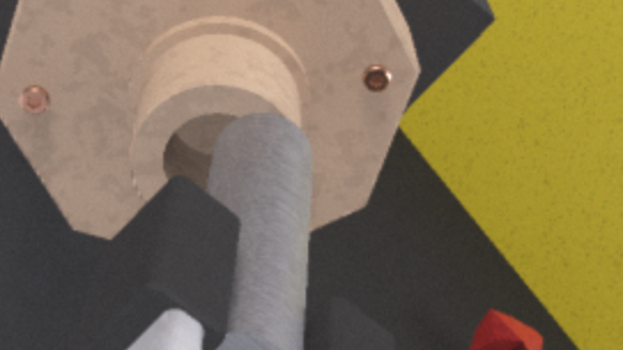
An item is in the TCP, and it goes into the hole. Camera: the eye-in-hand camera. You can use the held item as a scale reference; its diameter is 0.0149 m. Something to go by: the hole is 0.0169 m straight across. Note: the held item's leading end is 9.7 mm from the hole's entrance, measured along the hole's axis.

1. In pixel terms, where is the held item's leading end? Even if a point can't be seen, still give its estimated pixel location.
(263, 157)
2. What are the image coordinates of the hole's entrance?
(217, 161)
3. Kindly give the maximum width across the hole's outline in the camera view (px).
108 px
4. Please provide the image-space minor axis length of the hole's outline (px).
95 px
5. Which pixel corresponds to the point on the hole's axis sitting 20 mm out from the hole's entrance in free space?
(214, 225)
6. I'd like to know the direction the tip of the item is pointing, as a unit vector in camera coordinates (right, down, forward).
[-0.05, -0.38, 0.92]
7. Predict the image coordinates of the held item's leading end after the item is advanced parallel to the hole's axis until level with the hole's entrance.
(262, 129)
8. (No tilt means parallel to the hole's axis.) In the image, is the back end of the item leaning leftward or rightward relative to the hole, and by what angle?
Leftward, 4°
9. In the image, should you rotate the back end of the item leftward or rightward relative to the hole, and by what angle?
Rightward, 4°
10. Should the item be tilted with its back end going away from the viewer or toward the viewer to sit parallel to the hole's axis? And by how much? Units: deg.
Away, 1°
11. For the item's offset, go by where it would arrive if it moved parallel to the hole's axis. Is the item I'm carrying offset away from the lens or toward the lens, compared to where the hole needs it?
It's offset toward the lens.
